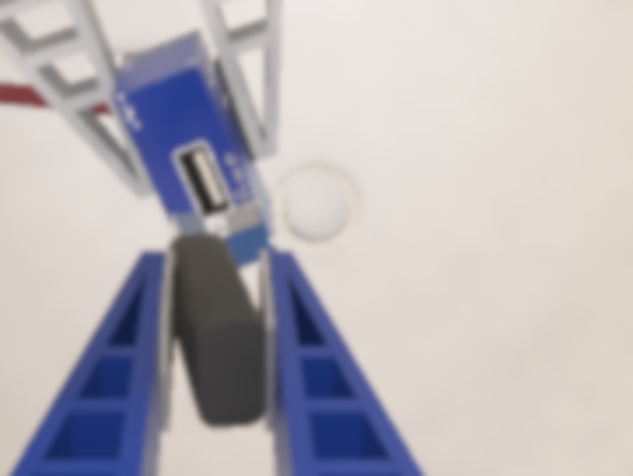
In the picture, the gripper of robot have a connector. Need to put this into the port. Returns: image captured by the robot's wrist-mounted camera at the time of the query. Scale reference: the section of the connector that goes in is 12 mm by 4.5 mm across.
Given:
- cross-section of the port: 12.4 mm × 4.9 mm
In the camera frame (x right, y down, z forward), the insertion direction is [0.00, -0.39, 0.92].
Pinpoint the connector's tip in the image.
[186, 249]
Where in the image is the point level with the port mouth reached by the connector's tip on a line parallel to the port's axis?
[188, 207]
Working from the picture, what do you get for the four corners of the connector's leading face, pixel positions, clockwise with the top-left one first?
[171, 213], [200, 211], [201, 284], [172, 286]
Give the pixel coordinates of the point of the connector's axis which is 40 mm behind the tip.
[229, 367]
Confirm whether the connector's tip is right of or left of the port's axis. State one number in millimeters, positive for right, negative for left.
-2.3
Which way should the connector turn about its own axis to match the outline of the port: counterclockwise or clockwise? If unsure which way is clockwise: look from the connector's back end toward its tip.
counterclockwise
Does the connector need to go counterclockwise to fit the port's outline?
Yes
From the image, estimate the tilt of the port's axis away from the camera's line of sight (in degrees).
21°
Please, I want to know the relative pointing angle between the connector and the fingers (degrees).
10°
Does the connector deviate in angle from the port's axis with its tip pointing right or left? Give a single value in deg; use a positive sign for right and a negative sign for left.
-9
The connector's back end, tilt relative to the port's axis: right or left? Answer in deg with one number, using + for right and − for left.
+9
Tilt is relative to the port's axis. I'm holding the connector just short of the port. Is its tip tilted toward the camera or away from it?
Away from the camera.
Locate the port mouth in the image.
[203, 181]
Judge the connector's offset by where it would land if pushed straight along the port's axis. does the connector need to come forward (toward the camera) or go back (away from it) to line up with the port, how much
forward, 4.6 mm
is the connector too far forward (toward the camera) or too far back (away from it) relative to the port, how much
too far back, 4.6 mm
